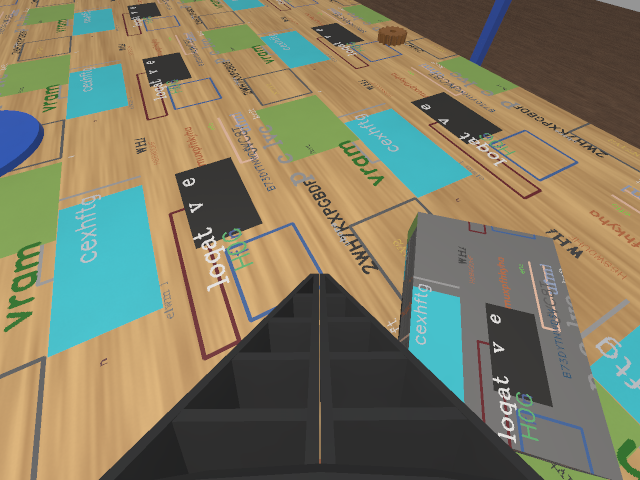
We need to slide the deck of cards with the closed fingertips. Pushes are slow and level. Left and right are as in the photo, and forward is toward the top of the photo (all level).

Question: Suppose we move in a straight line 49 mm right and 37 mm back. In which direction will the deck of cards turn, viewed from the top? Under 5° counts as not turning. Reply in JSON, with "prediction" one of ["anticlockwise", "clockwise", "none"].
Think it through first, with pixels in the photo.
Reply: The push goes from (319, 284) to (459, 382).
In the photo, it goes mostly right.
The center of mass is at (480, 316). Projected to the push's height, it's at (484, 313).
The push's line passes below the center of mass.
Pushing right, below the center of mass, turns it counterclockwise.
Answer: {"prediction": "anticlockwise"}

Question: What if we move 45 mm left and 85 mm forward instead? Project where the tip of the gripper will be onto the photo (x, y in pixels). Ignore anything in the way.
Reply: (246, 156)

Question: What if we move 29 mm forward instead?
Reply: (319, 230)

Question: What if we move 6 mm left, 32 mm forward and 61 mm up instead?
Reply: (297, 101)

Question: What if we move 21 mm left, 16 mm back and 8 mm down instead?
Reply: (269, 326)

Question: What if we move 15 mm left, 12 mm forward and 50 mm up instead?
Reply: (268, 177)

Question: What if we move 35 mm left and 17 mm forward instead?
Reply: (244, 251)
